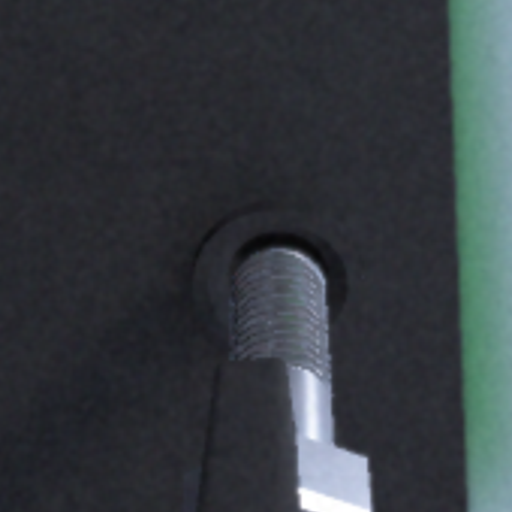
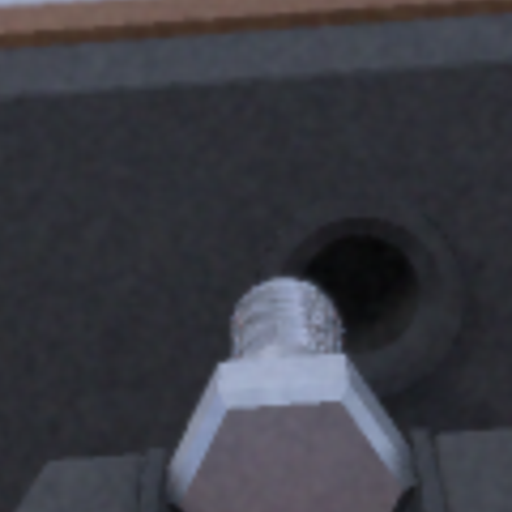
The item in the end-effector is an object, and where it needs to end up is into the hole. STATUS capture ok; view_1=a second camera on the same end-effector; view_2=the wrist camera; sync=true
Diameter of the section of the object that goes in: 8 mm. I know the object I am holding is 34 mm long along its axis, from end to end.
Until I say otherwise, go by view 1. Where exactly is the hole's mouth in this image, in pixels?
(278, 286)

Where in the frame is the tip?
(278, 288)

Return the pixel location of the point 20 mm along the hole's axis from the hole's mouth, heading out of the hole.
(280, 421)

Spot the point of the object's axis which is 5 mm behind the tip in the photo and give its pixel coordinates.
(278, 321)

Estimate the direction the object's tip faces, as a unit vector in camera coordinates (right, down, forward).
[-0.02, -0.68, 0.74]

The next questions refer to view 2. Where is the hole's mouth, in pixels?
(360, 300)

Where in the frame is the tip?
(285, 332)

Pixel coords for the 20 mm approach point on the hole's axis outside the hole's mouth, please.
(372, 378)

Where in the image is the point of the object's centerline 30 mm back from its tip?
(290, 471)

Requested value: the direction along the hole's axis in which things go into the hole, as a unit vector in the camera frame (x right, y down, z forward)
[-0.02, -0.40, 0.92]

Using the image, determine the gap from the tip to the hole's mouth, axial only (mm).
9 mm

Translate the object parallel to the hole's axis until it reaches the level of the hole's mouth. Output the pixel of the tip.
(284, 298)

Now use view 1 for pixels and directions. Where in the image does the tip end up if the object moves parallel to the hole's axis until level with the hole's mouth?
(277, 231)

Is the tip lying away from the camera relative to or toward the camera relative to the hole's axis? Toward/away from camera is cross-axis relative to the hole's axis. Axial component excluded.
Toward

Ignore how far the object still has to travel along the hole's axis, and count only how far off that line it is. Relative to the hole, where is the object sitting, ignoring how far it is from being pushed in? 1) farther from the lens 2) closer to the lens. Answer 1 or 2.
2

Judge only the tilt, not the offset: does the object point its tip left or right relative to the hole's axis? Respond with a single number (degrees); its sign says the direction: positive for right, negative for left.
0
